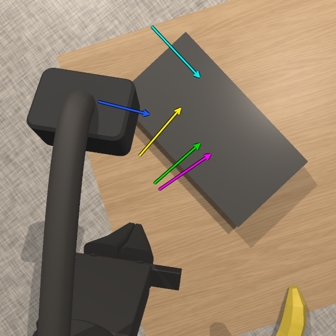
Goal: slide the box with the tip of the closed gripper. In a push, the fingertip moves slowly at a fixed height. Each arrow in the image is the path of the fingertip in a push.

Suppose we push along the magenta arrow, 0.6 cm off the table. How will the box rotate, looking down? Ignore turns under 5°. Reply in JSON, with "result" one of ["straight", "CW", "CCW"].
{"result": "CCW"}
